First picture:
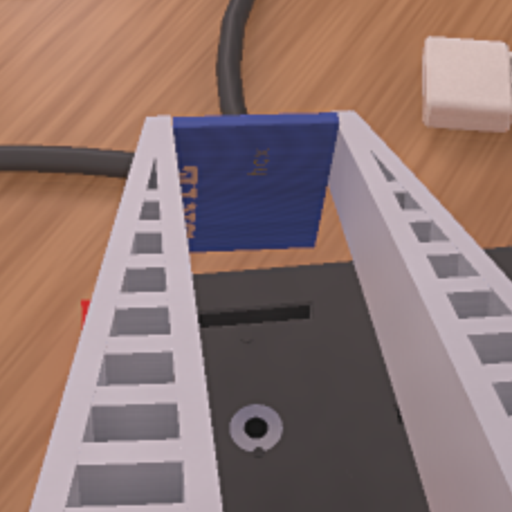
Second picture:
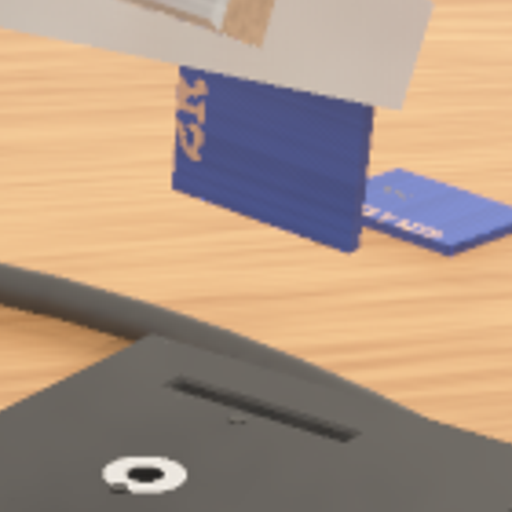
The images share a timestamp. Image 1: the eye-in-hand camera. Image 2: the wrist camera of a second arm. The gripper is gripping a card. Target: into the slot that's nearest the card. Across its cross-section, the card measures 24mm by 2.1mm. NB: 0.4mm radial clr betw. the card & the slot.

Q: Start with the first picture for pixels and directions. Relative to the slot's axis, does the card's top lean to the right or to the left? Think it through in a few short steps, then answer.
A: Bottom at (243, 246)
30 mm back along its center line: (255, 128)
If it were straight, that would be at (240, 127)
The difference has a component of 15.4 px to the right
At about 6.92 px/mm, that's 15.4 / 6.92 = 2.2 mm
Its top leans asin(2.2 / 30) = 4° that way, so its bottom points to the left
Answer: right
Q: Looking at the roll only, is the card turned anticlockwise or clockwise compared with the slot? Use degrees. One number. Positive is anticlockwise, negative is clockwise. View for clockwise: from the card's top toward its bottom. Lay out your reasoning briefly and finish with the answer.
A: Across its bottom, its midline runs from (171, 248) to (313, 243)
Matched to the slot, that would run from (171, 248) to (313, 243)
So it's rolled about 0°
Answer: 0
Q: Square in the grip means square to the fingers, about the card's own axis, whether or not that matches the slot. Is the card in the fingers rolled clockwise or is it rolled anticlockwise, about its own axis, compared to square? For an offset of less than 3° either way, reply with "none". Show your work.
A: Across its bottom, its midline runs from (171, 248) to (313, 243)
Square in the fingers, that would run from (171, 248) to (313, 243)
So it's rolled about 0°
Answer: none
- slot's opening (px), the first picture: (244, 316)
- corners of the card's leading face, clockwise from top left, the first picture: (170, 243), (313, 237), (314, 248), (171, 254)
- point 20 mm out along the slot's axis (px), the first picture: (243, 255)
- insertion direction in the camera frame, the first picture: [0.06, 0.62, 0.79]
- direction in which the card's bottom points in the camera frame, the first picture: [-0.01, 0.61, 0.79]
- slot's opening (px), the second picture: (260, 408)
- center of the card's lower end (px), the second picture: (264, 220)
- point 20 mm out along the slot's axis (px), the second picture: (265, 244)
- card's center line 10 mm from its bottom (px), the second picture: (271, 134)
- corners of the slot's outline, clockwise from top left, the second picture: (166, 385), (181, 377), (357, 432), (343, 440)
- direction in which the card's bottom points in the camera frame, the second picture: [-0.14, 0.80, 0.58]
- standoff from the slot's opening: 22.9 mm
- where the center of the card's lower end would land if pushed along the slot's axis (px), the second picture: (259, 408)
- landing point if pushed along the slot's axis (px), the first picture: (244, 316)
